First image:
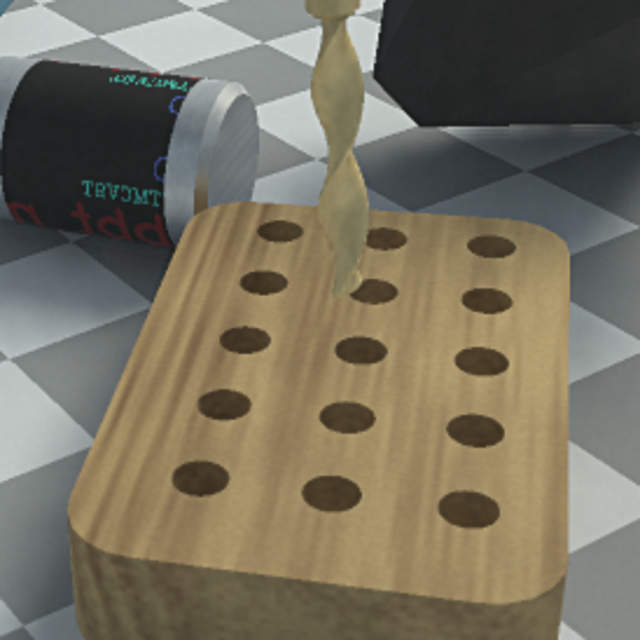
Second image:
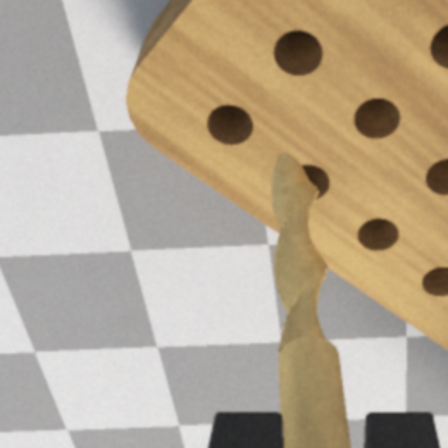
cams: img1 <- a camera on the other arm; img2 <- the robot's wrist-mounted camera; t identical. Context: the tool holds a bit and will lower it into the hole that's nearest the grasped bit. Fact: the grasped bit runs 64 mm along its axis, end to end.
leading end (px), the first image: [346, 286]
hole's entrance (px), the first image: [331, 493]
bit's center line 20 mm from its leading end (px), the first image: [339, 138]
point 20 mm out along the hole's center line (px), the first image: [335, 369]
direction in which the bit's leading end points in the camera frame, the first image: [0.13, 0.87, 0.47]
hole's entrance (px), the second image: [298, 53]
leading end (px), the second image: [292, 170]
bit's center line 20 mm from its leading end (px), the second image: [300, 261]
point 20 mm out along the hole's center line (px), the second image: [294, 116]
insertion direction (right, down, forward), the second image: [0.00, -0.66, 0.75]
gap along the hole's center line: 31.9 mm
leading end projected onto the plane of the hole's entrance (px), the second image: [298, 61]
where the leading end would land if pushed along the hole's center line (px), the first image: [339, 490]
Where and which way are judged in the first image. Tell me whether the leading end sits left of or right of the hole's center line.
right
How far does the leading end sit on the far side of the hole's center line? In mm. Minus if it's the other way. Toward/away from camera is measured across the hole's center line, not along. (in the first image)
0.8
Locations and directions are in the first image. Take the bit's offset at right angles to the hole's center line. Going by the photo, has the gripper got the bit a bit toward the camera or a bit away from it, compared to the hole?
A bit away from the camera, 0.8 mm.
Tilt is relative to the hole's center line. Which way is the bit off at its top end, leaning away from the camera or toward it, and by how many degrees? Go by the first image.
Away from the camera, 2°
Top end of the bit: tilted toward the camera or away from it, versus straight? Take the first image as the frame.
Away
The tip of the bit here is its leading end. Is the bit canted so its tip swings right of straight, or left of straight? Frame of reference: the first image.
Right
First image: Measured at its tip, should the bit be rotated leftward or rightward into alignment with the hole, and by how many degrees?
Leftward, 4°
